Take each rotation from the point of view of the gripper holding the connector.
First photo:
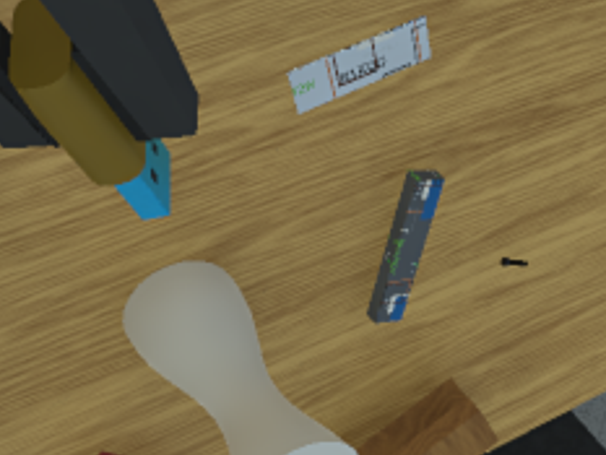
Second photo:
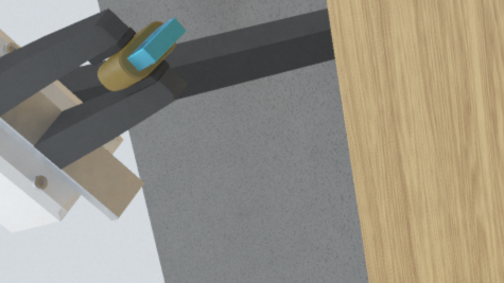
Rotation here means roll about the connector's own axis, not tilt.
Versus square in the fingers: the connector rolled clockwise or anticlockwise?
anticlockwise
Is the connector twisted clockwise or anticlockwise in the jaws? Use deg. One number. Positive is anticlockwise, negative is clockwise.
5
